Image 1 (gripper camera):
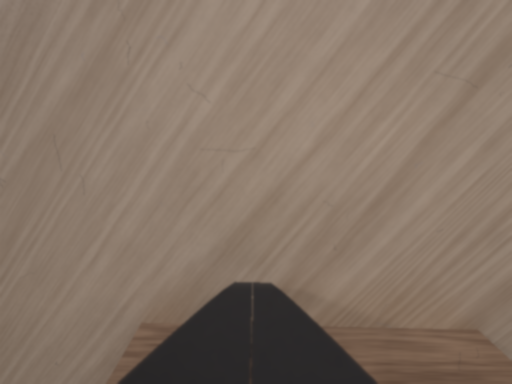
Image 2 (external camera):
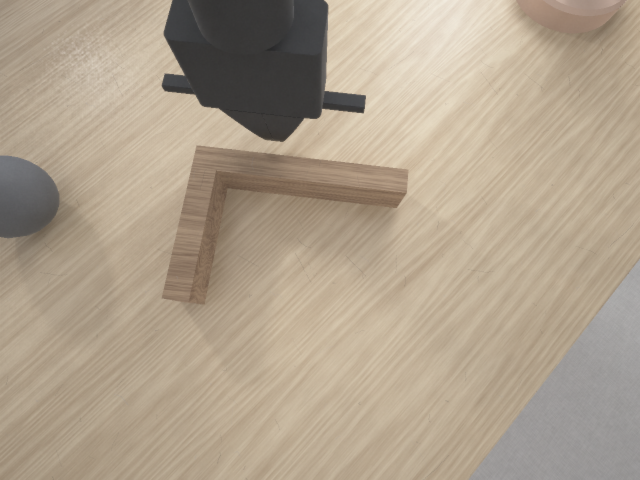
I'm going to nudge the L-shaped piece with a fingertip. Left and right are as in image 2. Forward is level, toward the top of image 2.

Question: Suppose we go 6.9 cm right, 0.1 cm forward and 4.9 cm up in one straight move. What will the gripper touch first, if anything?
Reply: Nothing
